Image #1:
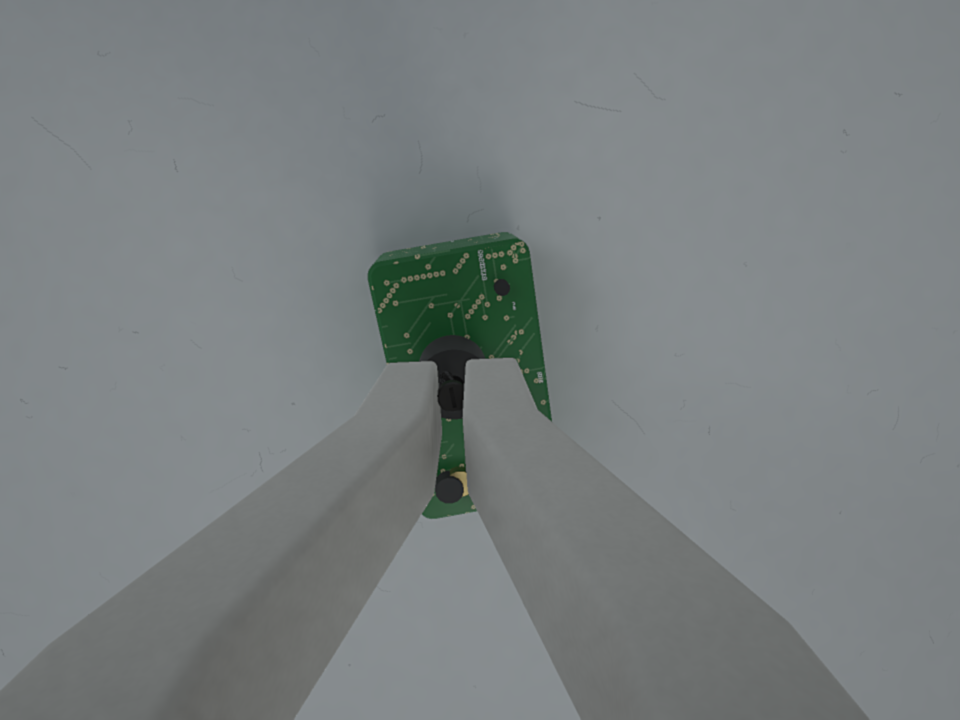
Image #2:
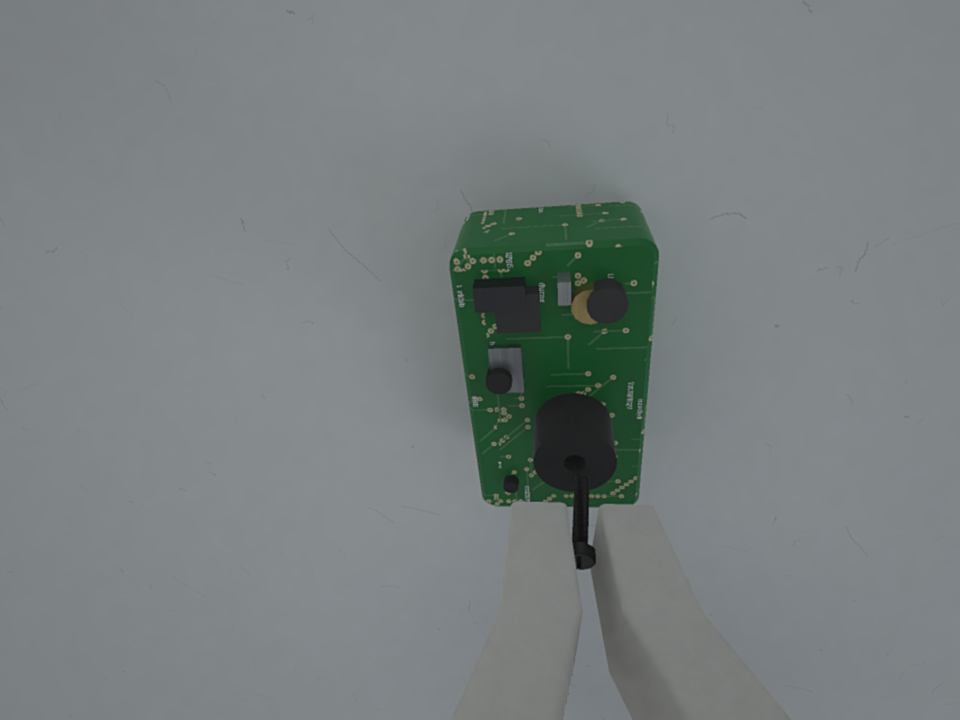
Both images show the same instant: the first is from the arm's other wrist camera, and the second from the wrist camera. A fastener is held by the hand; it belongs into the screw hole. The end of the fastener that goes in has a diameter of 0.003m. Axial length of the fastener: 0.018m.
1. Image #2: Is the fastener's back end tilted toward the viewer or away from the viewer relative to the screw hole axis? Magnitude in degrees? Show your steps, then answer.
If it were straight, the fastener would be seen about 46° from end-on
It's seen about 53° from end-on
Its back end leans 53 - 46 = 7° away from the viewer, so its tip points toward the viewer
=> Away, 7°
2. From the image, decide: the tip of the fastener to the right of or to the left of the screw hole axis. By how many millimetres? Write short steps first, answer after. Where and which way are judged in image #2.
Tip at x=582, y=477, screw hole at x=574, y=463
Gap along the axis ≈ 1.3 mm
Pushed straight in, it lands at x=581, y=472
Its miss has a component of 6.4 px to the right
Scale that way ≈ 5.13 px/mm
Offset = 6.4 / 5.13 = 1.2 mm
=> Right, 1.2 mm
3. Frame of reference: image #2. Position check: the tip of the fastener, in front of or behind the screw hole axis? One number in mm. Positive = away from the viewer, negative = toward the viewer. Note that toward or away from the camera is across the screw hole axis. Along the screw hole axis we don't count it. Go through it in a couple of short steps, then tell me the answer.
Image #2: tip at x=582, y=477, screw hole at x=574, y=463
Image #1: tip at x=445, y=377, screw hole at x=454, y=385
Let g be the gap along the axis, d the offset away from image #2's camera, and s the offset to the right in image #2
s ≈ 1.2 mm
In image #2 it looks 2.7 mm out along the axis: 0.7 g + 0.71 d - 0.01 s = 2.7
In image #1 it looks -1.8 mm out along the axis: 0.34 g - 0.93 d + 0.14 s = -1.8
Solving: g = 1.3 mm, d = 2.6 mm
=> 2.6
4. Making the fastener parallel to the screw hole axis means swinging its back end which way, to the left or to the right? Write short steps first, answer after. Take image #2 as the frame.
Tip at x=582, y=477
10 mm back along its center line: x=580, y=521
If it were straight, that would be at x=585, y=517
The difference has a component of 4.7 px to the left
At about 5.56 px/mm, that's 4.7 / 5.56 = 0.8 mm
Its back end leans asin(0.8 / 10) = 5° that way, so its tip points to the right
=> Right
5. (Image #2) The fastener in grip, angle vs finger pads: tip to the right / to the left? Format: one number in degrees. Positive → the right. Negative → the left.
8
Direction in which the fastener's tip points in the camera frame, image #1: [-0.13, -0.17, 0.98]
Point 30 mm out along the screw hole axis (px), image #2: x=583, y=604
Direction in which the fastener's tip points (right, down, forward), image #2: [0.17, -0.65, 0.74]
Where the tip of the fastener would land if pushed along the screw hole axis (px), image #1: x=445, y=375
